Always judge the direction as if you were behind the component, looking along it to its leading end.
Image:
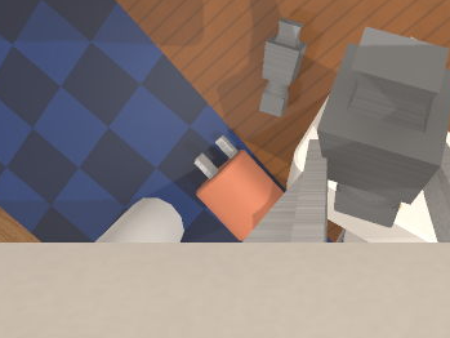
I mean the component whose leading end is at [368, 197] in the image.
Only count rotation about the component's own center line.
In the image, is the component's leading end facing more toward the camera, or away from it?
away

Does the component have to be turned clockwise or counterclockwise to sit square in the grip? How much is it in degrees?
counterclockwise, 17°
